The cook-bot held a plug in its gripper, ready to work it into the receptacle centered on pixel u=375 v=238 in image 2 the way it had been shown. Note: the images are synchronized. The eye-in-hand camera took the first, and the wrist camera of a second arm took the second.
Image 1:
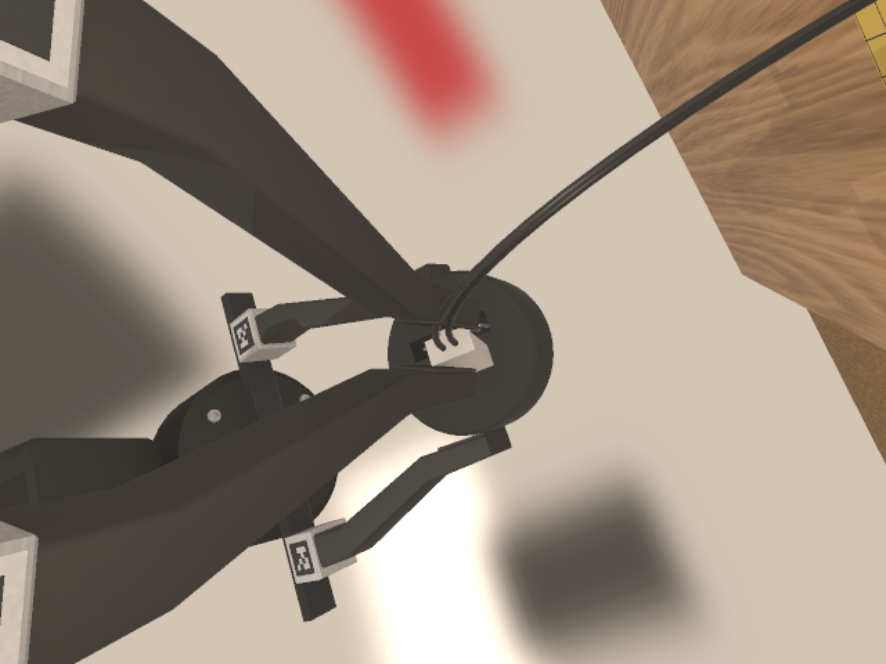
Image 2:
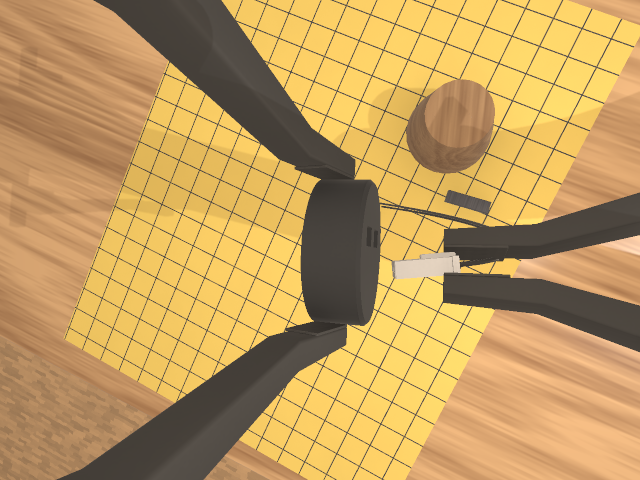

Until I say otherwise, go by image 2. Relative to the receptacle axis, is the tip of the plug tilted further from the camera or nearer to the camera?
nearer
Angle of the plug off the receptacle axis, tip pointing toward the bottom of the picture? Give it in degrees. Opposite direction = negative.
8
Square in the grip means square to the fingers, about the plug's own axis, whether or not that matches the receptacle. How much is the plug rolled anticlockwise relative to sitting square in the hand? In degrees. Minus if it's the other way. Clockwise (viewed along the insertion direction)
25
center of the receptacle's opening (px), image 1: (472, 326)
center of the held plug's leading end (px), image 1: (474, 361)
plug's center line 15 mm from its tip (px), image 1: (455, 349)
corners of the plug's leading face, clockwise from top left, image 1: (455, 358), (487, 345), (494, 365), (461, 377)
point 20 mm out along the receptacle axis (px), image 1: (437, 323)
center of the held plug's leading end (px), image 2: (393, 269)
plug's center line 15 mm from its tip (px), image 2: (440, 266)
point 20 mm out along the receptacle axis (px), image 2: (439, 241)
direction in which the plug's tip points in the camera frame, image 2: [-0.99, 0.09, 0.08]
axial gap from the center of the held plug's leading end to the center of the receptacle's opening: 6.2 mm
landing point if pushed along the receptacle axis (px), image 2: (374, 268)
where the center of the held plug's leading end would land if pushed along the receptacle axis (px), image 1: (483, 361)
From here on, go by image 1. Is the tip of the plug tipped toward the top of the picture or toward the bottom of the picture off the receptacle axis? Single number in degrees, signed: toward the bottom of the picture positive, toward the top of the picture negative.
11
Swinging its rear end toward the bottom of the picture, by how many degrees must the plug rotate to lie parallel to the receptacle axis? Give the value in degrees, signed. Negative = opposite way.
11
